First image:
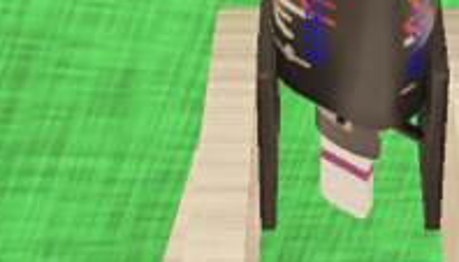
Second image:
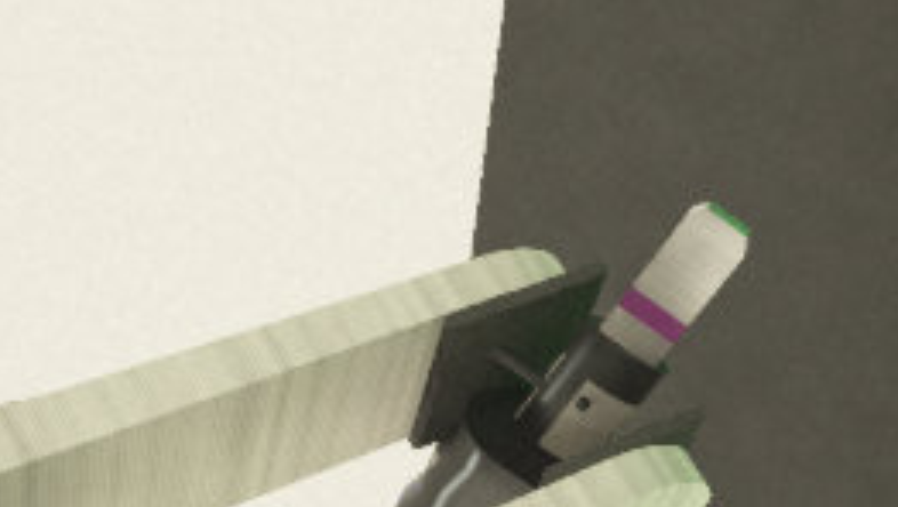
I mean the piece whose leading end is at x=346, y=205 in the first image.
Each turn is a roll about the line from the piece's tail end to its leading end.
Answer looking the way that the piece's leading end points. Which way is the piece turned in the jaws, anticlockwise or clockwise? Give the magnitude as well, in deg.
Clockwise, 30°

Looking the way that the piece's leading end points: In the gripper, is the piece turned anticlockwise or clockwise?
Clockwise

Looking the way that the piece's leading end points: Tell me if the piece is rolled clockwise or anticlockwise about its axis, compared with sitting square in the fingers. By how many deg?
Clockwise, 30°

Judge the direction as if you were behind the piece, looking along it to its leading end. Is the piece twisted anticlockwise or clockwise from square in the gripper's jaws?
Clockwise
